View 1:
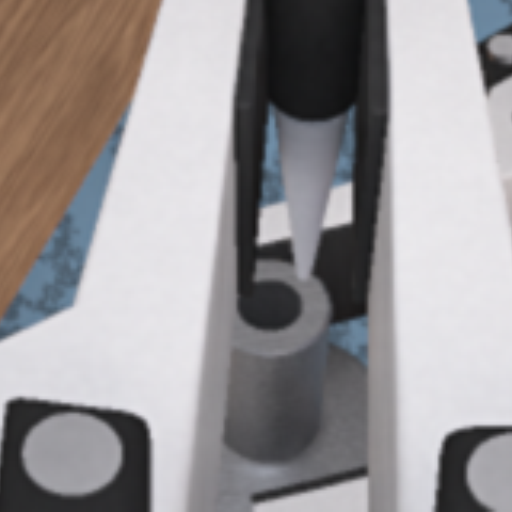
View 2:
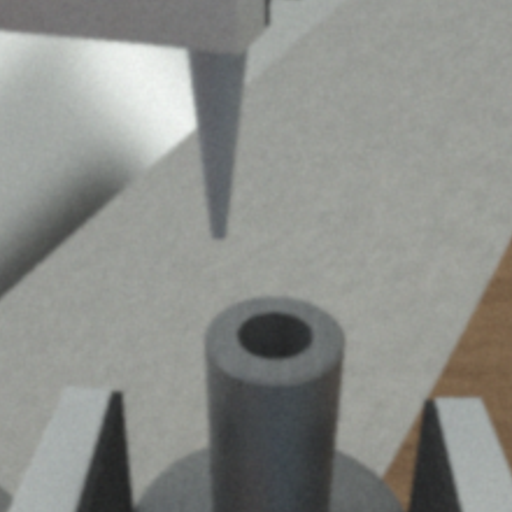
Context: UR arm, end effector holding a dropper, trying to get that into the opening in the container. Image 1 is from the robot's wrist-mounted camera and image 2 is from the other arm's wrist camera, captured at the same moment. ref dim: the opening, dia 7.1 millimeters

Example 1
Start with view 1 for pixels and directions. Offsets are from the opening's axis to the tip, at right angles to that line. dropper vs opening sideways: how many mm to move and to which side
3.3 mm, left

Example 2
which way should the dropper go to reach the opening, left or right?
left

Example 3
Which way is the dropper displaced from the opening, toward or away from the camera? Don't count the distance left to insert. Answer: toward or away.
toward

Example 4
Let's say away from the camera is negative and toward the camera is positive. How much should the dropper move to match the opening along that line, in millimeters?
-4.2 mm

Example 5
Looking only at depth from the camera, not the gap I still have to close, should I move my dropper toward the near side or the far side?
Toward the far side.
